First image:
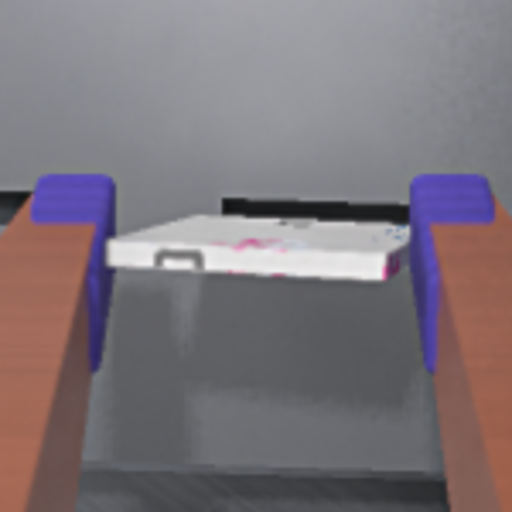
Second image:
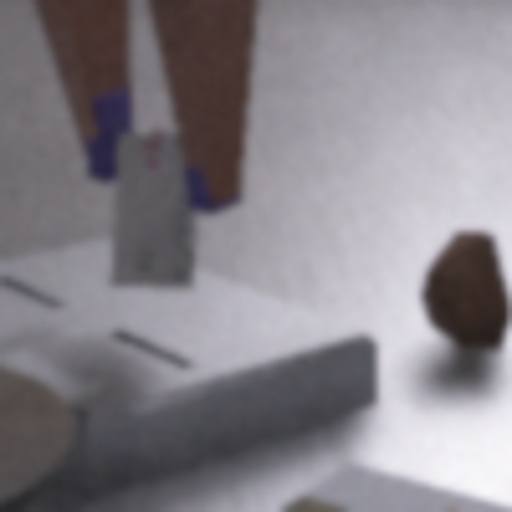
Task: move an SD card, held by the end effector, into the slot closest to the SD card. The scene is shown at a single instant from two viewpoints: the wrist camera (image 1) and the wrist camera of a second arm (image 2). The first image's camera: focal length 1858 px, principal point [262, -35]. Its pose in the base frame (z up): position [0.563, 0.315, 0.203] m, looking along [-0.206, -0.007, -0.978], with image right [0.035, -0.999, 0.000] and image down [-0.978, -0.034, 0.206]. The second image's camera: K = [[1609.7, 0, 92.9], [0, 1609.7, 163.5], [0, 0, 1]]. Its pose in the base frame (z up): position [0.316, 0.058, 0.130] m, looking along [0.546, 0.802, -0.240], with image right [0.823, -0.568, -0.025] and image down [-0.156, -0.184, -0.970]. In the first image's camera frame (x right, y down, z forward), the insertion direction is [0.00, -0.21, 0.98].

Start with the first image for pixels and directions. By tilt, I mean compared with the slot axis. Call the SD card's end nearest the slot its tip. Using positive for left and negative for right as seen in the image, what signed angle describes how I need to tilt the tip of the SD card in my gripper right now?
10.7°
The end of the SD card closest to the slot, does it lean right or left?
It leans right.
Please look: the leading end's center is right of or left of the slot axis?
left
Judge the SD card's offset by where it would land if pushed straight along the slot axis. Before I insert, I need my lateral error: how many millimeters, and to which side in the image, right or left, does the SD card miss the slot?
3 mm, left
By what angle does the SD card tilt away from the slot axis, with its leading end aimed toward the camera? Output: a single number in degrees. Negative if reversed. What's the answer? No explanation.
-16.7
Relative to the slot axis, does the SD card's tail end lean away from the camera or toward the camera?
toward
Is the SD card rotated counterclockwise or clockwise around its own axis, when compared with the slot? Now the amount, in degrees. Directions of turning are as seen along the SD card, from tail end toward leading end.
counterclockwise, 2.0°
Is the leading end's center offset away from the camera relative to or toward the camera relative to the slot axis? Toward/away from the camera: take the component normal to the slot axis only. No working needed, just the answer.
toward
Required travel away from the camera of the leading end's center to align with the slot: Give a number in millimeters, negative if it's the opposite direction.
3
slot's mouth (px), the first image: [342, 219]
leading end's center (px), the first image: [314, 231]
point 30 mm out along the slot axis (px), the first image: [356, 331]
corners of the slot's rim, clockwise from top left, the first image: [221, 197], [464, 206], [462, 240], [220, 232]
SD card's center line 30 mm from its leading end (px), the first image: [247, 258]
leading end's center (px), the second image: [150, 287]
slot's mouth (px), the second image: [151, 348]
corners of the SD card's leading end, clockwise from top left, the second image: [110, 286], [185, 289], [193, 289], [118, 286]
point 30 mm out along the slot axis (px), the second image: [148, 205]
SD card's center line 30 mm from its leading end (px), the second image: [159, 140]
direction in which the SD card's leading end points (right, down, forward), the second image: [-0.06, 0.99, -0.09]
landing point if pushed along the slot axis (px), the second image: [151, 341]
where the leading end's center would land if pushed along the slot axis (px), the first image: [311, 194]
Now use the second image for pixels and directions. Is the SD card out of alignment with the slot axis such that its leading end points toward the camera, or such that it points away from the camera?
toward
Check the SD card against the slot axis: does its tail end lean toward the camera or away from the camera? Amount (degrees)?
away, 19.3°
